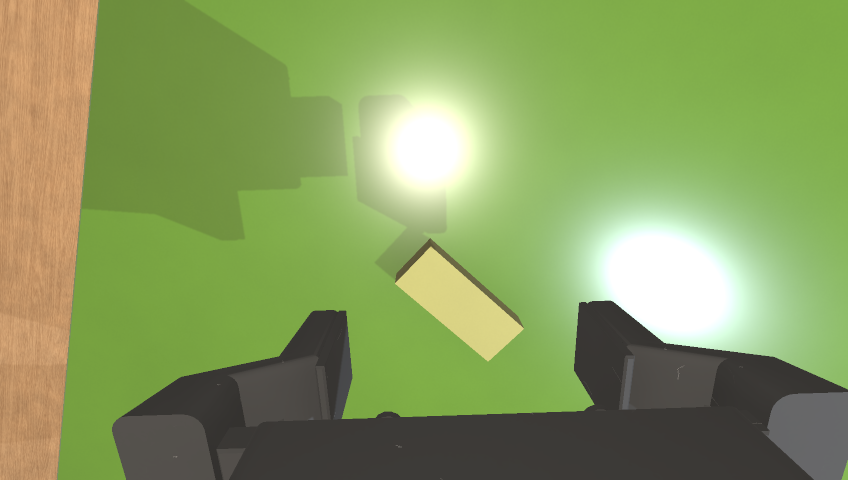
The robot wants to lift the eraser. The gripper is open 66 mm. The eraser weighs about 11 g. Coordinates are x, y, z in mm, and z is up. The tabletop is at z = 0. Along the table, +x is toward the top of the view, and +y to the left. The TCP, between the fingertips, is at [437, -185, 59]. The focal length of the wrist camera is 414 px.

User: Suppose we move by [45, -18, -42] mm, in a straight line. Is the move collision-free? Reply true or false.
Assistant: true

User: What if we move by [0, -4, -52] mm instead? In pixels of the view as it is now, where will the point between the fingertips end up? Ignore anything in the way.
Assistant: [459, 275]

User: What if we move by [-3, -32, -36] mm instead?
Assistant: [538, 297]

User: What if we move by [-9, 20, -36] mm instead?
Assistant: [400, 313]

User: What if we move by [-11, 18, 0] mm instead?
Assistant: [403, 374]
